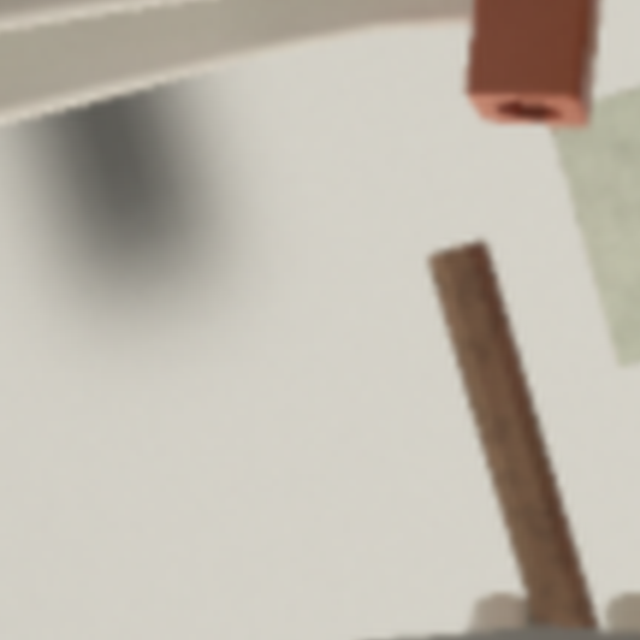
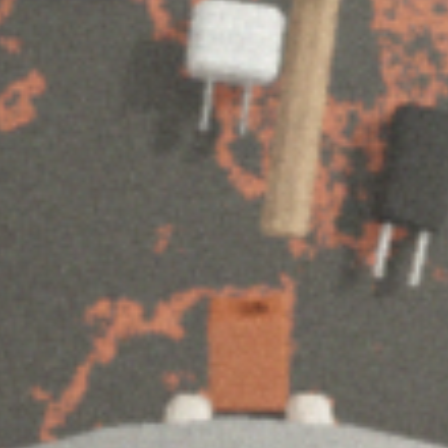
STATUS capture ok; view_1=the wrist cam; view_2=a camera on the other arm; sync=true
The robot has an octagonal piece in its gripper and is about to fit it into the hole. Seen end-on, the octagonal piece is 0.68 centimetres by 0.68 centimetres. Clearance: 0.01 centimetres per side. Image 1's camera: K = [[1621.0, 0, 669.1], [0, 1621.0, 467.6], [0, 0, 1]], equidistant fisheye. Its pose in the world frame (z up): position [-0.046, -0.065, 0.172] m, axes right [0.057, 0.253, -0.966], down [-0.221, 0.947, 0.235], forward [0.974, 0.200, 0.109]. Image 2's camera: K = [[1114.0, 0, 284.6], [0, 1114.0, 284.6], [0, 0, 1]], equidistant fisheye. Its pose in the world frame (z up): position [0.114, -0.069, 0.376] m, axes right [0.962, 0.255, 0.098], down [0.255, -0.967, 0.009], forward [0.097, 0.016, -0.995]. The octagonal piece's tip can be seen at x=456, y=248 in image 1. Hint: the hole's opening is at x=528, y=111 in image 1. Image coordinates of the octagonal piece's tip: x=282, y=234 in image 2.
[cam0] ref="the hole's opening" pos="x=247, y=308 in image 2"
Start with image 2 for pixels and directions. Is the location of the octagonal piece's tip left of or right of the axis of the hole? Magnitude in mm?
Right, 5.6 mm
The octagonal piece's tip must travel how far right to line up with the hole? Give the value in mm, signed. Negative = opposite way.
-5.6
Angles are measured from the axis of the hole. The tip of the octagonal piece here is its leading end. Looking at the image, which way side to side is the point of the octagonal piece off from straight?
Left
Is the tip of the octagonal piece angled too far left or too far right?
Too far left
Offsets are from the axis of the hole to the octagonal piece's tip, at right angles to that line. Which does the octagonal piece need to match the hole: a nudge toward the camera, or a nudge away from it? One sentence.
It needs a nudge away from the camera.
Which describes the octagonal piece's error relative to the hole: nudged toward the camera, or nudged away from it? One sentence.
It's nudged toward the camera.
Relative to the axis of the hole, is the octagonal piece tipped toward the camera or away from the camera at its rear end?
Away
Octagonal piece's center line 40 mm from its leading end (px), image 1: x=559, y=597
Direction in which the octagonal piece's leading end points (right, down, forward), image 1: [-0.28, -0.96, -0.08]
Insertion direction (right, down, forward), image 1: [0.09, -1.00, 0.05]
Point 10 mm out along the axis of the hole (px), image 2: x=246, y=249
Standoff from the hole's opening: 14.4 mm
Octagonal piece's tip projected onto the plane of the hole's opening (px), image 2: x=282, y=323
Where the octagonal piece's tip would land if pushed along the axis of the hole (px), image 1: x=470, y=121
